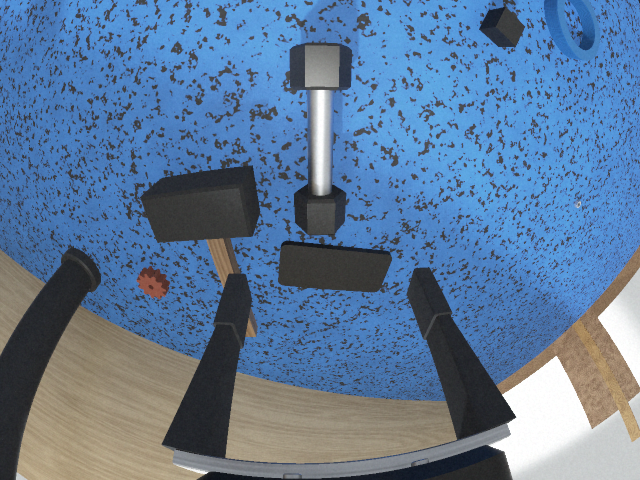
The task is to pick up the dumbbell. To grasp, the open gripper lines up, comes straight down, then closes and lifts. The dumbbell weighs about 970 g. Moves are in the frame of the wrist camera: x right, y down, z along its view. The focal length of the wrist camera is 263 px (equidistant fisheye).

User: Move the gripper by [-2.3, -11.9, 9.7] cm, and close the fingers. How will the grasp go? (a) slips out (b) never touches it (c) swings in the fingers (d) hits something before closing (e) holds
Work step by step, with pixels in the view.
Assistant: Open fingertips: [255, 141] and [348, 138]
Their height above the table: 1.9 cm
Way in: clear.
The fingers overlap it by 1.7 cm from their tips.
Width at the pads: 2.3 cm
Once gripped, the pads press on it head-on.
Weight: about 970 g
Center of mass: [320, 142], 0.2 cm horizontally from the middle of where it's gripped
The pads can hold that.
Answer: e

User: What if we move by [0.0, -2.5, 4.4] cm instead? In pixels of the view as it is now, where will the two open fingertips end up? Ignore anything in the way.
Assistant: [265, 240] and [389, 237]
